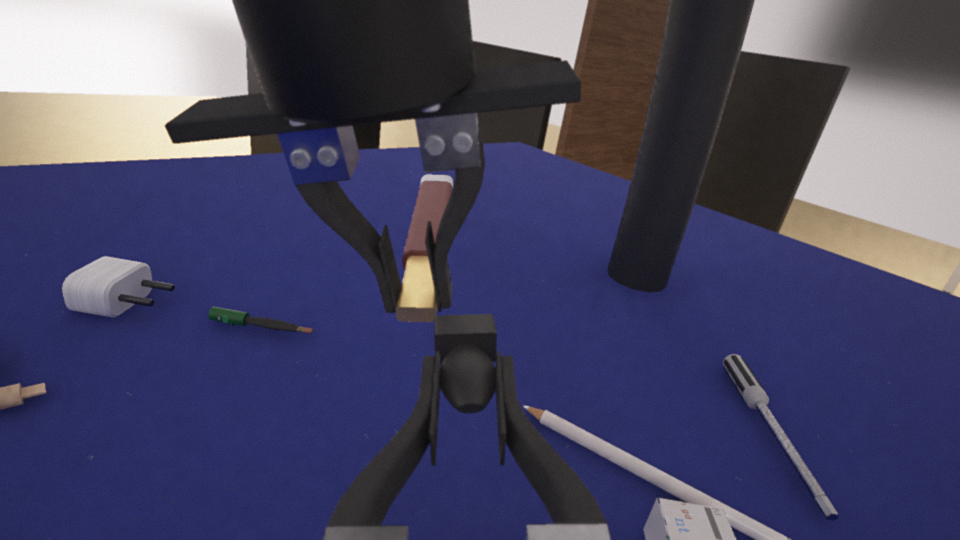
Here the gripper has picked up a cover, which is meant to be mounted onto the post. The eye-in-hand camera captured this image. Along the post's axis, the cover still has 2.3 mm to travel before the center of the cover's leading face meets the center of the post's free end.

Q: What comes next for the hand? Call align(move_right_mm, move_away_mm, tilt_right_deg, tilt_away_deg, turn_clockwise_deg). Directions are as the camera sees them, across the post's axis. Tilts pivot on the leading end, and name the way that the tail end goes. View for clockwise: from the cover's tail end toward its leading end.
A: align(-17.1, -3.0, -3, -1, 2)

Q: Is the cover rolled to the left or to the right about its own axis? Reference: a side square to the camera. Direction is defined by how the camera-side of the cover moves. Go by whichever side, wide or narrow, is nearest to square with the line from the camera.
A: Right
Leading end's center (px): (464,329)
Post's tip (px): (416,314)
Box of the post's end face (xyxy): [395, 306, 436, 322]
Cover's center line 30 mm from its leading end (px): (468,388)
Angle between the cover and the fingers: 5°
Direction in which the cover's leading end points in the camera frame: [-0.07, -0.49, 0.87]
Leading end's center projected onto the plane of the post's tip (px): (464,325)
